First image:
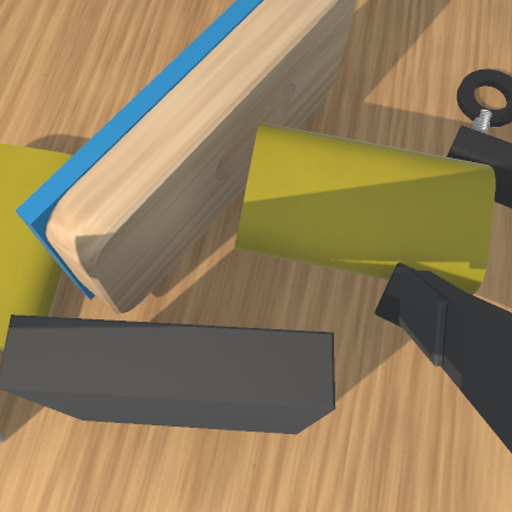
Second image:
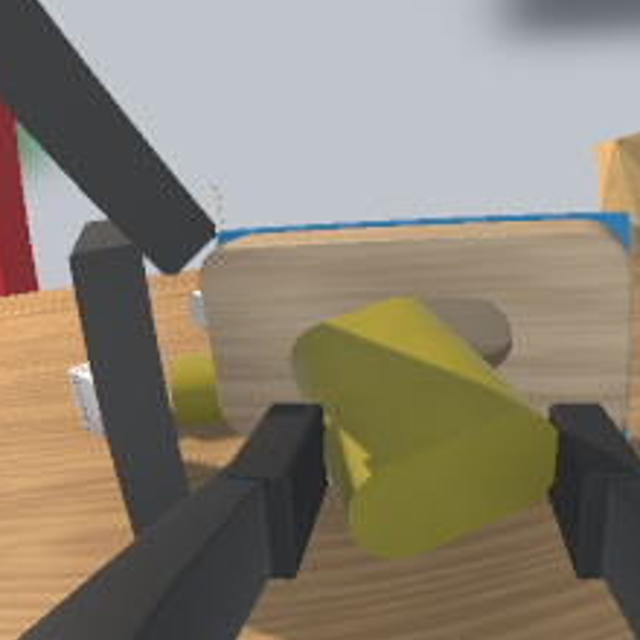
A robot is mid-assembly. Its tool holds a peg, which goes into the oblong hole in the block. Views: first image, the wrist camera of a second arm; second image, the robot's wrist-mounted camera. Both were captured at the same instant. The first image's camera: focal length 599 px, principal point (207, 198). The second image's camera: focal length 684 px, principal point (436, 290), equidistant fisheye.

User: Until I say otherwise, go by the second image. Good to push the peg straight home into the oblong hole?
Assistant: No. Tilt the peg's rear end 29° to the left, pivoting on its tip. Twist it 11° clockwise, as seen from its rear end. Move the peg 16.9 mm to the right. Then push it straight in.

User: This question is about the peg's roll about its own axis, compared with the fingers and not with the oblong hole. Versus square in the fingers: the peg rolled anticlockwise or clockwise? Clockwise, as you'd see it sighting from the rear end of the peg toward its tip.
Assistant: Anticlockwise
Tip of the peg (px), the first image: (246, 185)
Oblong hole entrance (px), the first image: (256, 131)
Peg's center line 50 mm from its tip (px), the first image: (413, 217)
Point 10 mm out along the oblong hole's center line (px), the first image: (282, 149)
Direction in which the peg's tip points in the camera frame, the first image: [-0.98, -0.19, 0.05]
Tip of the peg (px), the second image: (363, 346)
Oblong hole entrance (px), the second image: (435, 337)
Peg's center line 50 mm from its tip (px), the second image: (425, 438)
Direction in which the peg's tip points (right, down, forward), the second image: [-0.33, -0.27, 0.90]
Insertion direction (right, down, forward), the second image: [0.18, -0.25, 0.95]
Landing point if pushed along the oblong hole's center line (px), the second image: (373, 335)
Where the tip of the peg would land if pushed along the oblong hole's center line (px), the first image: (222, 167)
